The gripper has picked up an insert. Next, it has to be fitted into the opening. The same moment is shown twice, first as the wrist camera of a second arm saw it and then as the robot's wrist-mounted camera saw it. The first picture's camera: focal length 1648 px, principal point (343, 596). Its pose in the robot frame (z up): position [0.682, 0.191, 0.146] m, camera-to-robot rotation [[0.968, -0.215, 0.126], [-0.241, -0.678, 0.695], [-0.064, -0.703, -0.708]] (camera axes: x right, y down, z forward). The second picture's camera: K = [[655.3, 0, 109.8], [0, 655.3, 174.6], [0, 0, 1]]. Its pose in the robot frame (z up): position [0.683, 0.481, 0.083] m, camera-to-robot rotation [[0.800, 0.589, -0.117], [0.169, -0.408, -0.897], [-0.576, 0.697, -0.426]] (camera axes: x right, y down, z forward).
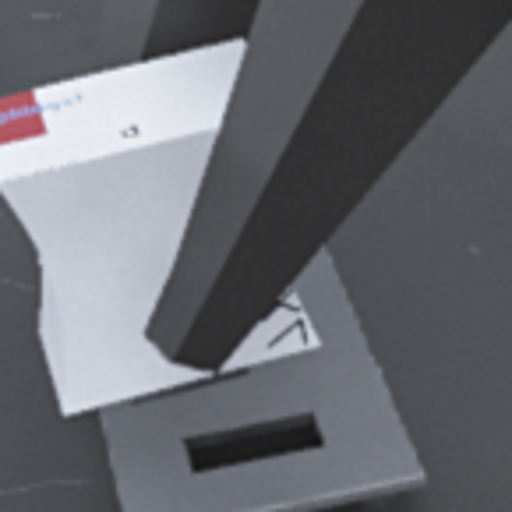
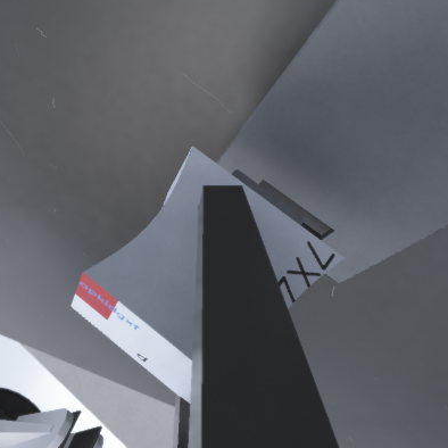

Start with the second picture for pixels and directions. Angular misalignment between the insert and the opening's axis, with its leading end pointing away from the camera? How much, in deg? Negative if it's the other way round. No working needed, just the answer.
2
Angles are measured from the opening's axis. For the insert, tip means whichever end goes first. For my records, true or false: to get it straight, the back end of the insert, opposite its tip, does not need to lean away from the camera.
False
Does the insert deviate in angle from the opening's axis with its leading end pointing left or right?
Right
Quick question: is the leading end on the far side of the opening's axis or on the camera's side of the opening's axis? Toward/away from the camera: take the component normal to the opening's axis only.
Camera's side
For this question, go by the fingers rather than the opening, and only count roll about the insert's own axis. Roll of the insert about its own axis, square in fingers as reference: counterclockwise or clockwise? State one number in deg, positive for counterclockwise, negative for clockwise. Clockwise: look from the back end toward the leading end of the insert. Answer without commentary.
-11
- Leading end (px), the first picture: (186, 378)
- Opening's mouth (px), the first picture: (253, 442)
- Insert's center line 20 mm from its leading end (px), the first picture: (156, 248)
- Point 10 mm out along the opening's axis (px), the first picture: (245, 382)
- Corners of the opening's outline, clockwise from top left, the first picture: (184, 439), (311, 412), (324, 445), (193, 472)
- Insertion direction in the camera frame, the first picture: [0.06, 0.70, 0.71]
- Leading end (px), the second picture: (265, 199)
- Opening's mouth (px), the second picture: (291, 211)
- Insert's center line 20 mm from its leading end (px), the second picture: (210, 272)
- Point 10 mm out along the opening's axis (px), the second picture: (268, 246)
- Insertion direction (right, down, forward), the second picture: [0.58, -0.70, 0.43]
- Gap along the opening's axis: 6.3 mm
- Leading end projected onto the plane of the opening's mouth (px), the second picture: (280, 177)
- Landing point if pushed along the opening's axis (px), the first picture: (192, 415)
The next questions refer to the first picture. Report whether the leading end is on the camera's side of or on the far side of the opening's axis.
Far side
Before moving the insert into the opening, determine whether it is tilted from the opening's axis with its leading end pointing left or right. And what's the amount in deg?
3 degrees right
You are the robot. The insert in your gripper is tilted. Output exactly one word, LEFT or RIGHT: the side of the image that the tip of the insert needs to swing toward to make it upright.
LEFT
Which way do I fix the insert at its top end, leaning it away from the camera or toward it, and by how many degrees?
Toward the camera, 2°
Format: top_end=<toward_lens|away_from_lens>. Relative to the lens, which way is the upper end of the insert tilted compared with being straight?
top_end=away_from_lens
